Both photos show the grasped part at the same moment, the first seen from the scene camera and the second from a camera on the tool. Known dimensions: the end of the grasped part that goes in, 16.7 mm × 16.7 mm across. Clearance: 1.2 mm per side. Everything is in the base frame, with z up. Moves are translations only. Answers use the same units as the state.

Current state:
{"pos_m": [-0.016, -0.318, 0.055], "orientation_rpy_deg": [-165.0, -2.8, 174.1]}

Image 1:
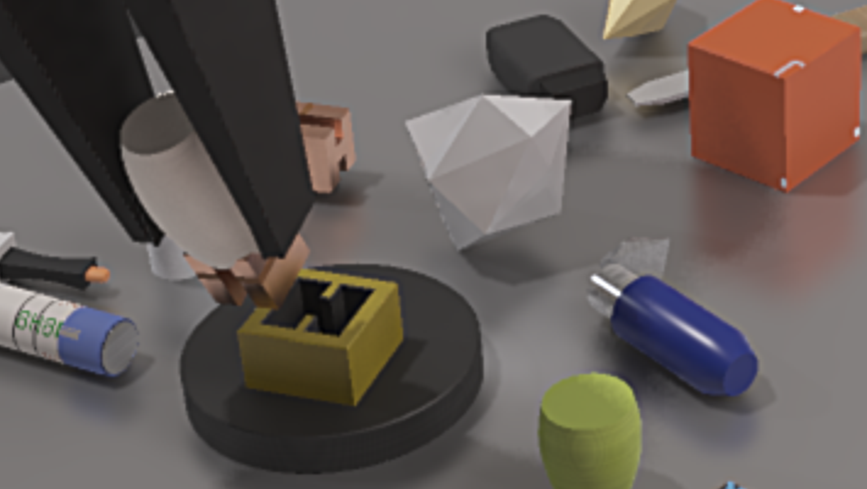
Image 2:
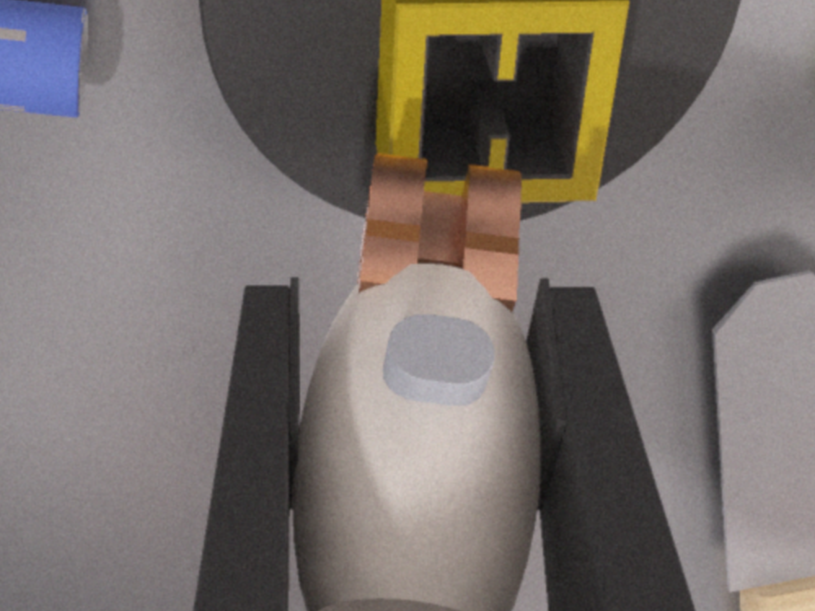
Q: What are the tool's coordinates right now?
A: [-0.016, -0.318, 0.055]
